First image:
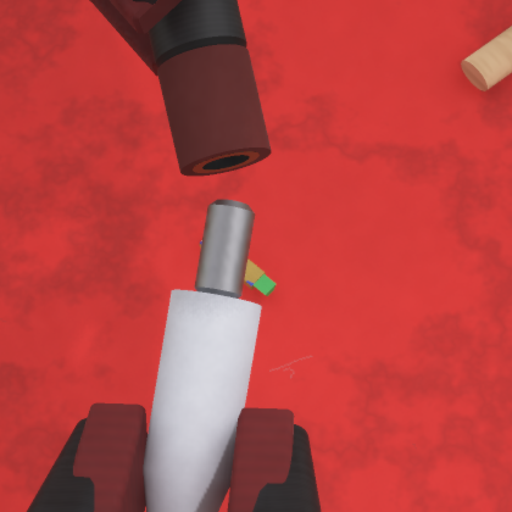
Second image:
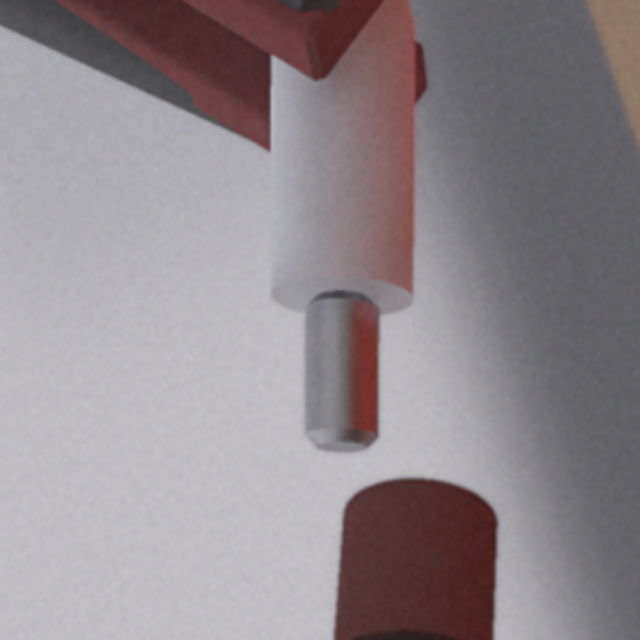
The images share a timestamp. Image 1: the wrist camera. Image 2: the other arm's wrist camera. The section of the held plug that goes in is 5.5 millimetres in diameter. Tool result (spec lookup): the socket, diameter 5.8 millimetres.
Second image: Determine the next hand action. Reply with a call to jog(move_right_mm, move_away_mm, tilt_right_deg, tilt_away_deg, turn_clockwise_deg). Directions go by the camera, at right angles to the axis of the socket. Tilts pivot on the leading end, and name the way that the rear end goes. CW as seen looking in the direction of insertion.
jog(6.0, -0.5, 4, 22, 0)
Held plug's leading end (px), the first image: [232, 203]
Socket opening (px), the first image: [225, 162]
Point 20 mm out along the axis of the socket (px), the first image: [263, 326]
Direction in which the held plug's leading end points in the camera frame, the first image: [0.17, -0.99, -0.04]
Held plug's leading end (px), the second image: [342, 447]
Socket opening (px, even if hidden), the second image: [420, 520]
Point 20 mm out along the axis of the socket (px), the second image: [433, 296]
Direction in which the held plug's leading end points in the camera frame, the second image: [0.00, 1.00, -0.05]
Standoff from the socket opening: 6.0 mm
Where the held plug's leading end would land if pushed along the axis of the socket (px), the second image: [336, 517]
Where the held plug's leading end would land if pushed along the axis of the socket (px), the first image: [220, 151]
